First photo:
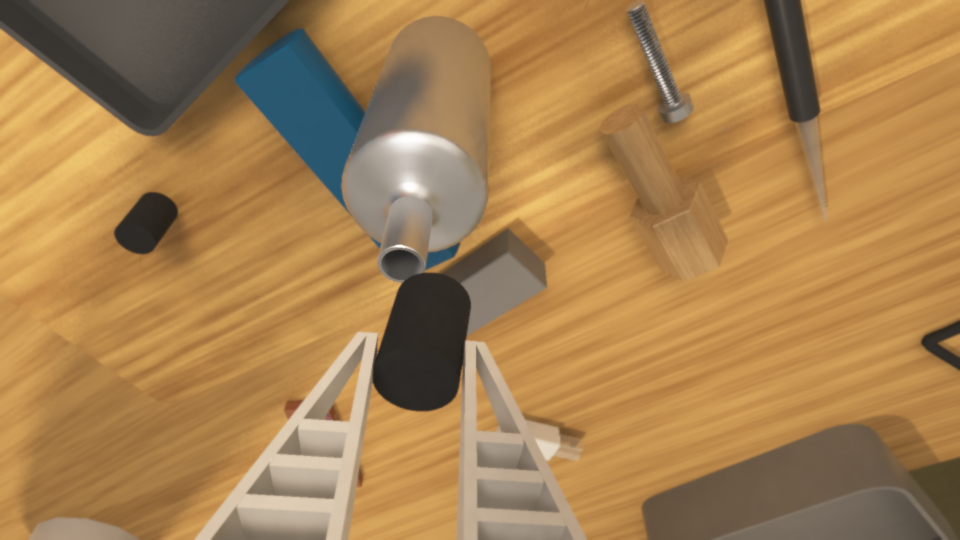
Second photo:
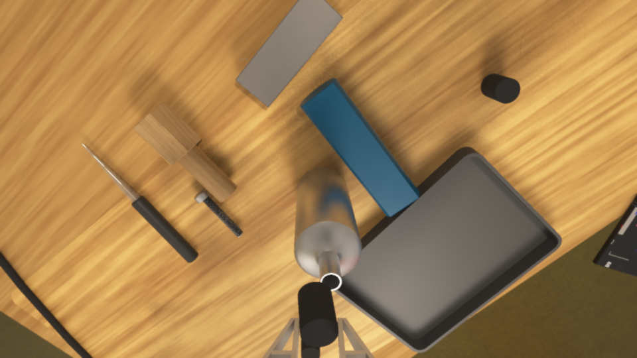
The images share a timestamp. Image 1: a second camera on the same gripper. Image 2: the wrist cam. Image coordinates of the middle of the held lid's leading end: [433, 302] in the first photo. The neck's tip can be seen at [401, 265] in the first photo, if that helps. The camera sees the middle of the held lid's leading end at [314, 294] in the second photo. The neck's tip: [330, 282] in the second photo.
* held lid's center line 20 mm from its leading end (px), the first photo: [416, 374]
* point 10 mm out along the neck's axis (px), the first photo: [395, 297]
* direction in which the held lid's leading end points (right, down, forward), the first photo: [0.08, -0.58, 0.81]
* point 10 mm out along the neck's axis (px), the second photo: [332, 296]
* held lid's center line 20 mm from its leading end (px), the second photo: [319, 330]
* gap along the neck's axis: 9.5 mm
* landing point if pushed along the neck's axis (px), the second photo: [314, 281]
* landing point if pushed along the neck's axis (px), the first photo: [437, 271]
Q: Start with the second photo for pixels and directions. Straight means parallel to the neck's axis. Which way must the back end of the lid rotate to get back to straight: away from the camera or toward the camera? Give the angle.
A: Toward the camera, 4°
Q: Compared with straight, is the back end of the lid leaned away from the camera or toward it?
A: Away from the camera
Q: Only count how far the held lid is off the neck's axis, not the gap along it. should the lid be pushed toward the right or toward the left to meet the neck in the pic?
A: toward the right
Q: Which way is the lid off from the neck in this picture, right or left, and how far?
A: Left, 7.6 mm
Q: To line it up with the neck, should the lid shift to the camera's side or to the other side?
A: the other side
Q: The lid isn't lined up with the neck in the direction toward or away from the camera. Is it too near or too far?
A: Too near
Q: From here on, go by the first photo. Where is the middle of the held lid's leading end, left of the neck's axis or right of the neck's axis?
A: right
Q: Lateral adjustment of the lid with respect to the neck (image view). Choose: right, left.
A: Left
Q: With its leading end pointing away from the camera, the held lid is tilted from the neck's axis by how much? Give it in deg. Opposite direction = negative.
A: 4
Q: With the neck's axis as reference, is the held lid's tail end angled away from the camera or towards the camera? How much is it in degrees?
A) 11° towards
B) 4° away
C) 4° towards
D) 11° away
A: C
